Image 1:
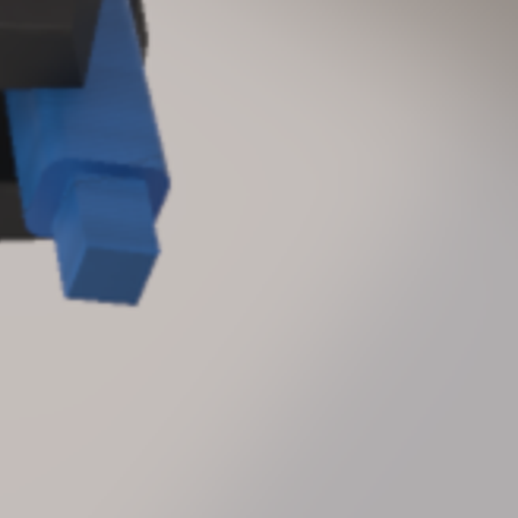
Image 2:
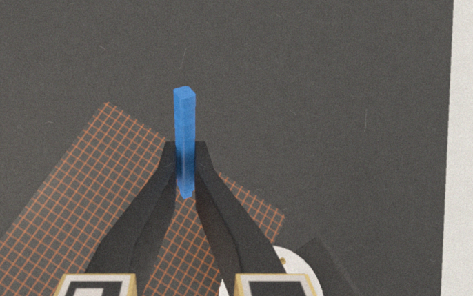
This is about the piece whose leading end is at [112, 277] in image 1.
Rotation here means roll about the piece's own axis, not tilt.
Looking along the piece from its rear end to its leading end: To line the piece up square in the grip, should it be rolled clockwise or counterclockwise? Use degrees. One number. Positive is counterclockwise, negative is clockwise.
-25
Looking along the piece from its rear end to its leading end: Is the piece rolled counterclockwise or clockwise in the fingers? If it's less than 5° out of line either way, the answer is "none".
Counterclockwise
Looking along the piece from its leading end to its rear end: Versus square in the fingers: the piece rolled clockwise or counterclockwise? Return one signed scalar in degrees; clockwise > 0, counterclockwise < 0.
25
